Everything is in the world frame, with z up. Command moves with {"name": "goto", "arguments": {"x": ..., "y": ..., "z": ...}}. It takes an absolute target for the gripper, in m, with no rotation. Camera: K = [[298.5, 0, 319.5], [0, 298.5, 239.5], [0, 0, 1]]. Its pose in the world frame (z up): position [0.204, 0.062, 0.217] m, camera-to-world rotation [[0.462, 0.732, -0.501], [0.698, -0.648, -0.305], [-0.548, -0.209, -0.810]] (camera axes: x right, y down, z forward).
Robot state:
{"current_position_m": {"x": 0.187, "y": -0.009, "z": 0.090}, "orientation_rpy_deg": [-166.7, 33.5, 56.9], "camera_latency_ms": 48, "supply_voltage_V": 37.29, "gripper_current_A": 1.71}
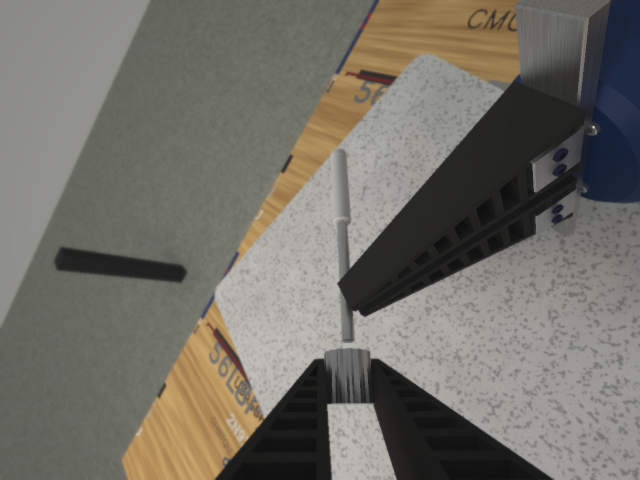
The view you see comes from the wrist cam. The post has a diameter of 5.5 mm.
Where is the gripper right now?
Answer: {"x": 0.187, "y": -0.009, "z": 0.090}

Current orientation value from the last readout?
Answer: [-166.7, 33.5, 56.9]
